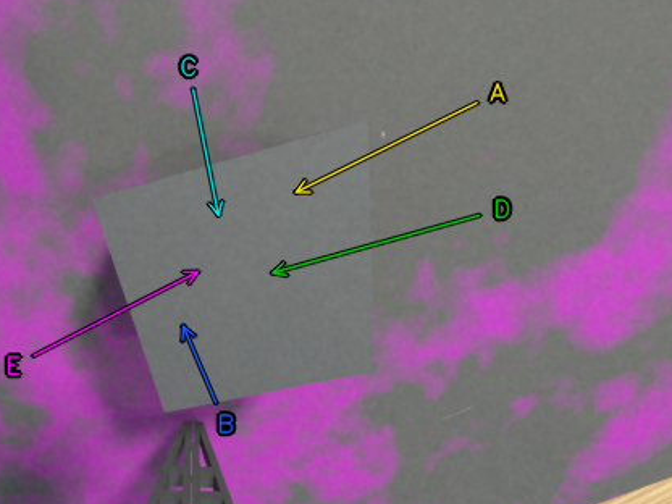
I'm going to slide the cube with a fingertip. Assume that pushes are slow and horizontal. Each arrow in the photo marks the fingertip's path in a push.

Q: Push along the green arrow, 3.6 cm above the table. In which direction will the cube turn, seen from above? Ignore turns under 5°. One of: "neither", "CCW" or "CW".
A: neither
